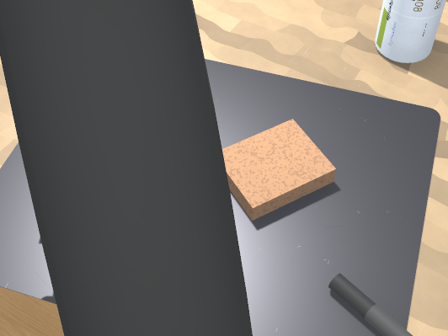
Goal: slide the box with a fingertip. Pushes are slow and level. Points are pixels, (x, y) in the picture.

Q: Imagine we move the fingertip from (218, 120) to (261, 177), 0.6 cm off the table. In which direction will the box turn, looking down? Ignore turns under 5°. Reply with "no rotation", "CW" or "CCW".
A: CCW

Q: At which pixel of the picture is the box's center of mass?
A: (273, 167)

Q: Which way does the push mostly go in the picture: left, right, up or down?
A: down
